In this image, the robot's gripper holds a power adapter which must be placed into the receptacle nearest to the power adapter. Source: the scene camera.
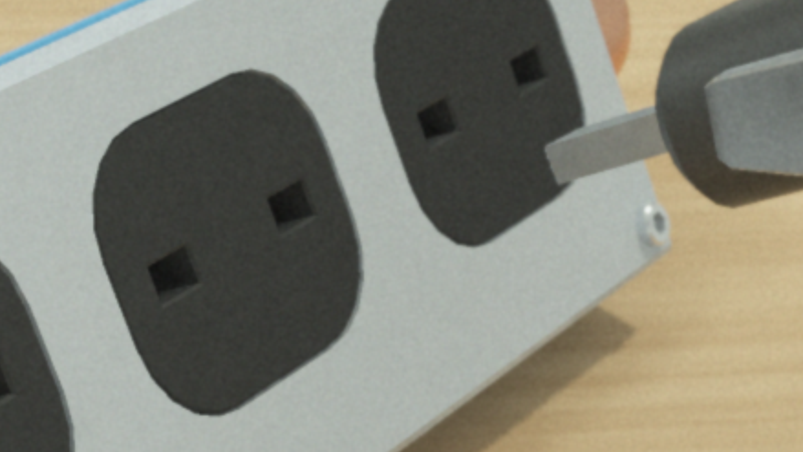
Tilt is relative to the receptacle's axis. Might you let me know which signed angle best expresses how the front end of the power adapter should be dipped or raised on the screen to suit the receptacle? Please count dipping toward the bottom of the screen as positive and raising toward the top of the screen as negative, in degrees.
-2°
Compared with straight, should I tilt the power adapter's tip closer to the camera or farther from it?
Closer to the camera.
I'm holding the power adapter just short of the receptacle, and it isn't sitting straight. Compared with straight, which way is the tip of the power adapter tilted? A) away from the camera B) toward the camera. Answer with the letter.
A
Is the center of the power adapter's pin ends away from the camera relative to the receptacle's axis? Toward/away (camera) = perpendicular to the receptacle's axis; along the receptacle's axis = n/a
yes
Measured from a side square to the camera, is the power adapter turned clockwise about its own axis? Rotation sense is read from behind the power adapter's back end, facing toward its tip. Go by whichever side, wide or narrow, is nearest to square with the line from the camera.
no
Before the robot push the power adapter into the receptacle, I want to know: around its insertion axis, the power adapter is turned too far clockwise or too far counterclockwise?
Too far clockwise
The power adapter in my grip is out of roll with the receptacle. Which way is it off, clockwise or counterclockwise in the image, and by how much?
Clockwise, by 2°.
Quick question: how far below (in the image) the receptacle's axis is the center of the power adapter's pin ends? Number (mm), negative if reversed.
-1.5
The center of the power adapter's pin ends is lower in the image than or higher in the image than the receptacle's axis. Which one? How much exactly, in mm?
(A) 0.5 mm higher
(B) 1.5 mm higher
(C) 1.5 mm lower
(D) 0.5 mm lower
B
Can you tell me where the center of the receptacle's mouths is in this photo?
(235, 239)
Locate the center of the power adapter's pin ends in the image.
(625, 125)
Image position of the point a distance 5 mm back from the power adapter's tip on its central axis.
(666, 112)
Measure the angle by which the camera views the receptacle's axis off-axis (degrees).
49 degrees
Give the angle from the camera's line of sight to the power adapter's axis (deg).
55 degrees
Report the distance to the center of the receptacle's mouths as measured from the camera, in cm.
24.9 cm
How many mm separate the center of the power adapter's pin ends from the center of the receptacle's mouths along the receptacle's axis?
38.6 mm
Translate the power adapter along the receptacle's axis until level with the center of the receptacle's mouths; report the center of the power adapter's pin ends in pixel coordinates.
(334, 200)
